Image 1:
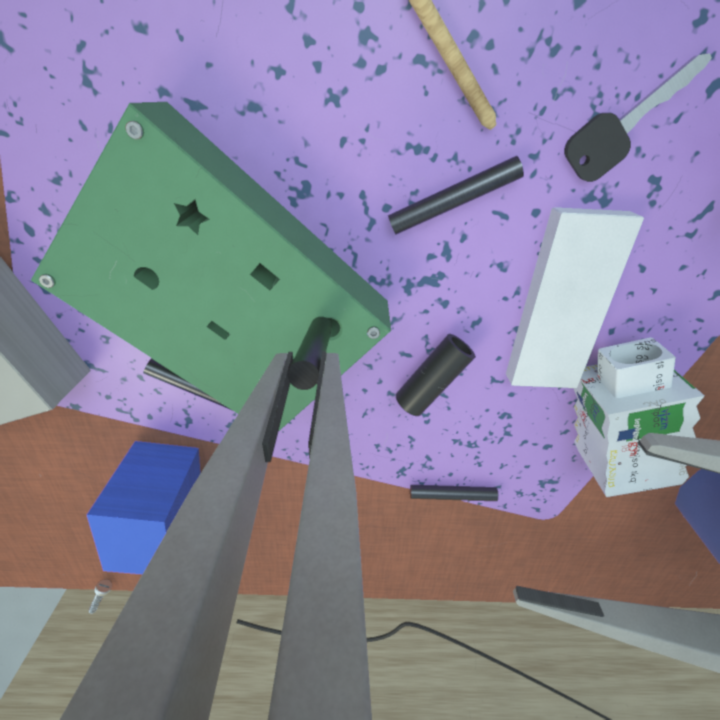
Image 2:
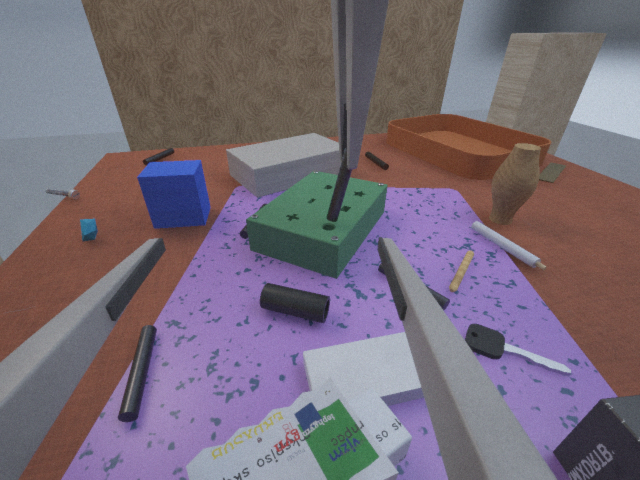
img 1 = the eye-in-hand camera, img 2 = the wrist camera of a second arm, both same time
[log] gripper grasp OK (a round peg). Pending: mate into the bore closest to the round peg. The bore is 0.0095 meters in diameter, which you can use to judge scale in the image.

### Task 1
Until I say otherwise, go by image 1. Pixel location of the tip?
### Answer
(321, 327)

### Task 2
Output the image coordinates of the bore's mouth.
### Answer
(329, 328)

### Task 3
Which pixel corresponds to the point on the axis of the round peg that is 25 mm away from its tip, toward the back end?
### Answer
(314, 344)

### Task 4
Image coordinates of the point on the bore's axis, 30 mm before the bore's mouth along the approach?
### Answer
(323, 367)

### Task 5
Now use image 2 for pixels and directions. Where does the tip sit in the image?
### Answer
(331, 219)

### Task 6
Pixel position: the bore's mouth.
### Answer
(328, 226)

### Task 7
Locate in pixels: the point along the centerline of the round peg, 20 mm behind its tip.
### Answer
(338, 196)

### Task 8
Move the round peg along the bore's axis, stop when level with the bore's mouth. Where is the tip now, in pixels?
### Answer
(331, 224)

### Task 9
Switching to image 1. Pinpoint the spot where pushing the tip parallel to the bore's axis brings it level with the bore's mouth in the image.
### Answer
(322, 321)

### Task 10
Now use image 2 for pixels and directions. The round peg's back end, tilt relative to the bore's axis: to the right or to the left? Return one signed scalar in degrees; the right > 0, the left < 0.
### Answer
13

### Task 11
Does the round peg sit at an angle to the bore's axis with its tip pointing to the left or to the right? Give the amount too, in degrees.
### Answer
13° left

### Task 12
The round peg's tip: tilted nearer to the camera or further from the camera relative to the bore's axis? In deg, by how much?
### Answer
5° nearer

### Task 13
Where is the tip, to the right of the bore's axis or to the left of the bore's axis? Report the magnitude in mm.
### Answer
2 mm right

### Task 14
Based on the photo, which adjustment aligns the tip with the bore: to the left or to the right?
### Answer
Left

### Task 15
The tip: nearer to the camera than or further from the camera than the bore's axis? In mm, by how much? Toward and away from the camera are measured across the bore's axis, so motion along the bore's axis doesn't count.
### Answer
4 mm further

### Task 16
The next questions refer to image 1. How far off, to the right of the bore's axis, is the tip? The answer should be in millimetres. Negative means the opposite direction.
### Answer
-3

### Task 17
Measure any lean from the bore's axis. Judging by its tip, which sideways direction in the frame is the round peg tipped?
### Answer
Right

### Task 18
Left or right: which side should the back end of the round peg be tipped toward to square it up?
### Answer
Right
